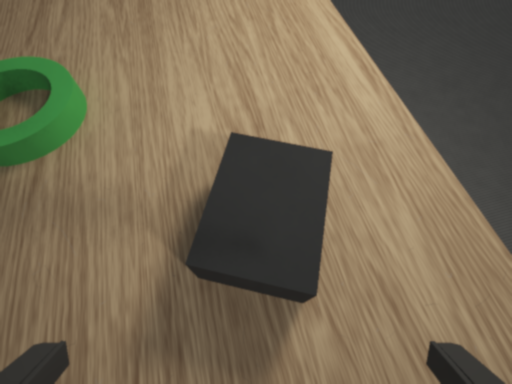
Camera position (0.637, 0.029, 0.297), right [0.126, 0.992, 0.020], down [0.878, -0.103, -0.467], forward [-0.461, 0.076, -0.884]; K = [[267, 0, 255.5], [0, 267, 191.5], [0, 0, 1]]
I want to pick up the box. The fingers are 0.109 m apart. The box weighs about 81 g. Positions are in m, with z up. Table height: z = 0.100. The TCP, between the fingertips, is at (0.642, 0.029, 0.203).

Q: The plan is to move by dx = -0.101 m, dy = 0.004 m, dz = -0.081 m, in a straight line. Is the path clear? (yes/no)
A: no
